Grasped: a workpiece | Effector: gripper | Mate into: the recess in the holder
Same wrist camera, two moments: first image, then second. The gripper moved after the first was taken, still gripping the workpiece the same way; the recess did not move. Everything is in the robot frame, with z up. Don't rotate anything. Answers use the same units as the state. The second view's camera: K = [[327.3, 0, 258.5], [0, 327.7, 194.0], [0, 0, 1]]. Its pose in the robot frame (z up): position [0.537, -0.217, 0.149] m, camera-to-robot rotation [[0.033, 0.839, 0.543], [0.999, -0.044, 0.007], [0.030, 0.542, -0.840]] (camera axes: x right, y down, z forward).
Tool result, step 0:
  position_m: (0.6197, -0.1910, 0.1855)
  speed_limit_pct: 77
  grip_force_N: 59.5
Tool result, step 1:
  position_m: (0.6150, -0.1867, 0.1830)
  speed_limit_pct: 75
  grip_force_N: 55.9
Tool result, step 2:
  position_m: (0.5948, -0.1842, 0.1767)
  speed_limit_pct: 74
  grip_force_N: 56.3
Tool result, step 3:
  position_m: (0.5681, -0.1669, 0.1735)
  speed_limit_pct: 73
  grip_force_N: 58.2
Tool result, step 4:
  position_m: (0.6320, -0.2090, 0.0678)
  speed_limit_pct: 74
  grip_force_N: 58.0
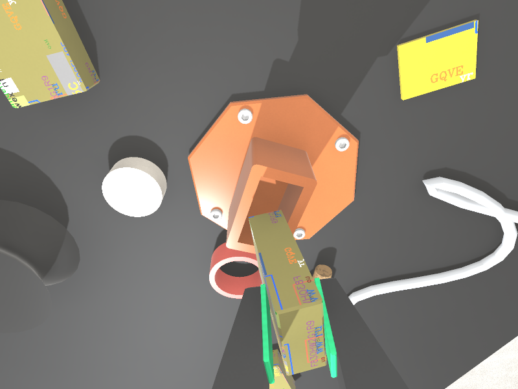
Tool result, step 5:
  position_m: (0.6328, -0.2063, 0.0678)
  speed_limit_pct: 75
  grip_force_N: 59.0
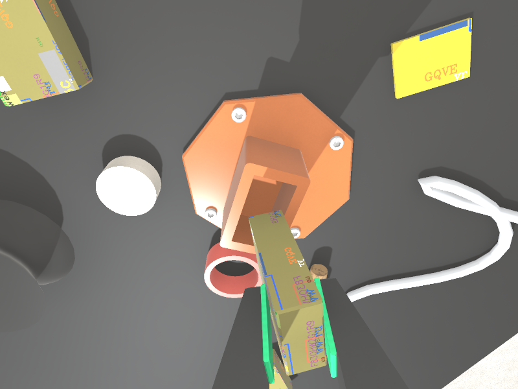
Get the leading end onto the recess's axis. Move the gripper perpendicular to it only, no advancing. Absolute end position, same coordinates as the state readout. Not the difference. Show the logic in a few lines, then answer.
Now at (0.6328, -0.2063, 0.0678)
Move by (-0.0118, -0.0026, 0.0000)
x: 0.6328 - 0.0118 = 0.6210
y: -0.2063 - 0.0026 = -0.2089
z: 0.0678 + 0.0000 = 0.0678
Answer: (0.6210, -0.2089, 0.0678)
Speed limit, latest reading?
75%
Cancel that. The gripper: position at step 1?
(0.6150, -0.1867, 0.1830)
